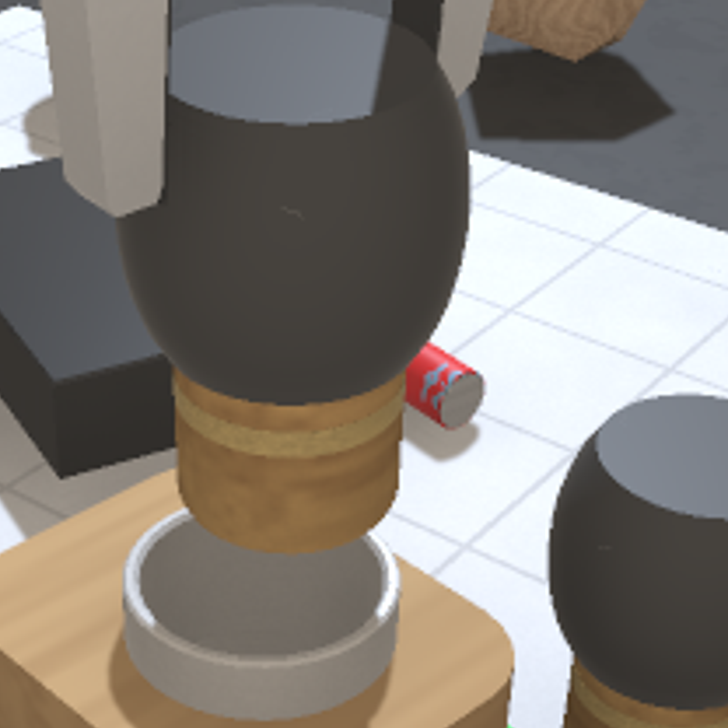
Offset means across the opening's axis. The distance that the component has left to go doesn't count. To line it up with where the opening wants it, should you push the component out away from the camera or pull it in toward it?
Pull in
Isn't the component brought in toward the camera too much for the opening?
No
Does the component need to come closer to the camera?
Yes.
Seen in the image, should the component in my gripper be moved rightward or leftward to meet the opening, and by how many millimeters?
Leftward, 2.7 mm
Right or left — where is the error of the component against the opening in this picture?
Right
